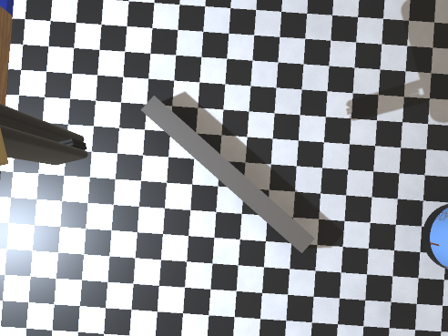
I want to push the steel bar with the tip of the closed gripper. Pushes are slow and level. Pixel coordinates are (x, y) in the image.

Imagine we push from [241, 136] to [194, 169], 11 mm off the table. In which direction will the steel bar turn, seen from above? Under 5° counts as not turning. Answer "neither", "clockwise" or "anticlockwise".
anticlockwise
